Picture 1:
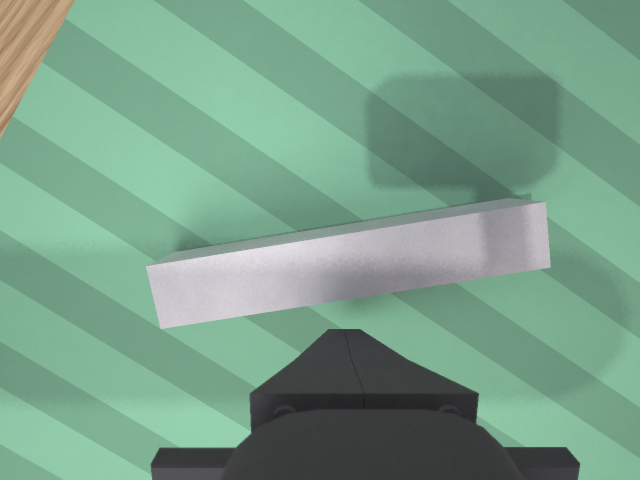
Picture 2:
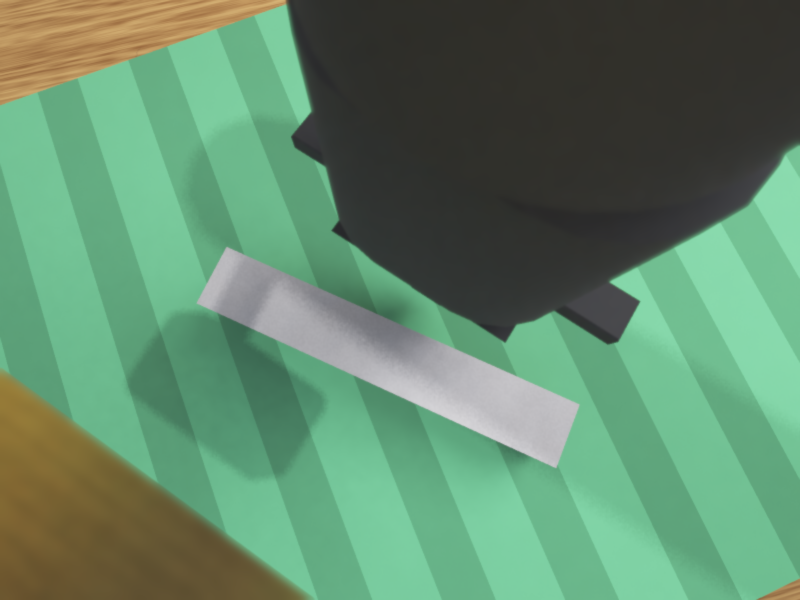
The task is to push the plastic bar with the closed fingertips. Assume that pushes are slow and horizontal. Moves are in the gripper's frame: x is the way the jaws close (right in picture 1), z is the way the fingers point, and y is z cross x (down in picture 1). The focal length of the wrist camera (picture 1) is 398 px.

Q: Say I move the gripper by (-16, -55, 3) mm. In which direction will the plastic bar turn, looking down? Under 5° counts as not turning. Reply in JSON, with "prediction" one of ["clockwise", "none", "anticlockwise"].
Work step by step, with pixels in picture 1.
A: The push goes from (343, 335) to (303, 196).
In picture 1, it goes mostly up.
The center of mass is at (346, 259).
The push's line passes left of the center of mass.
Pushing up, left of the center of mass, turns it clockwise.
Answer: {"prediction": "clockwise"}
